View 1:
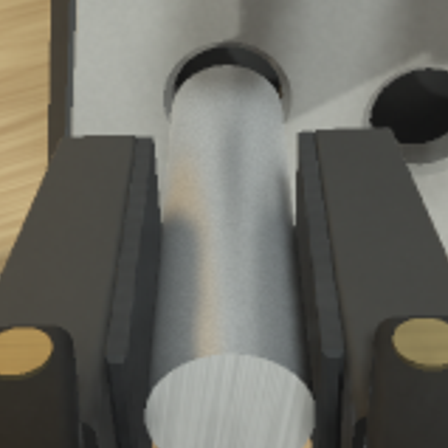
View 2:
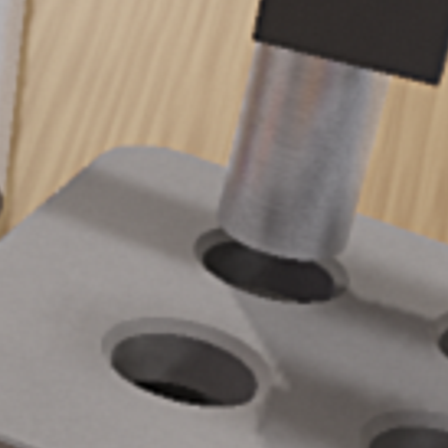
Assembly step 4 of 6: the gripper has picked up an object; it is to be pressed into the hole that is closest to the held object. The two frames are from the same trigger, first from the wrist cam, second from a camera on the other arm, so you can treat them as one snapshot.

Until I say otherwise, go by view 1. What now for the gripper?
It's lined up and straight, so push it straight in.
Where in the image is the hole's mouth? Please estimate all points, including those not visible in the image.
(227, 100)
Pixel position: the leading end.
(227, 115)
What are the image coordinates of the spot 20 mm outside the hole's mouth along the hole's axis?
(227, 184)
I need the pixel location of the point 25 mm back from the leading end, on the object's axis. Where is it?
(228, 233)
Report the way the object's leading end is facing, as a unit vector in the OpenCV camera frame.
[-0.01, -0.55, 0.84]
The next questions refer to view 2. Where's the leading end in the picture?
(282, 227)
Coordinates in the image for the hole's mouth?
(271, 263)
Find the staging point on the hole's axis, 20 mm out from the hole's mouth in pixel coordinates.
(317, 86)
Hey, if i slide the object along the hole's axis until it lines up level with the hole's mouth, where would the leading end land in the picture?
(272, 263)
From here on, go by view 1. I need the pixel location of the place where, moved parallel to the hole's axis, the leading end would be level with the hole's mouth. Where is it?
(227, 99)
